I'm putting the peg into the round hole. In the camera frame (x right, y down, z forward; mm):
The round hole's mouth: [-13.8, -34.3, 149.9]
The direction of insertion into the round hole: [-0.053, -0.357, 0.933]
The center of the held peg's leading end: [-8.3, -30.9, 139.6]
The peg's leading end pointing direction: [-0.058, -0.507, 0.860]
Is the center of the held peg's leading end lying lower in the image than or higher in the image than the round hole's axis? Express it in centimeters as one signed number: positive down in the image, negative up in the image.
-0.1
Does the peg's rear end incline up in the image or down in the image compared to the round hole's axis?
Down
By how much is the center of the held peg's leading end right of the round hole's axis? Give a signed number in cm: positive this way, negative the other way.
0.5
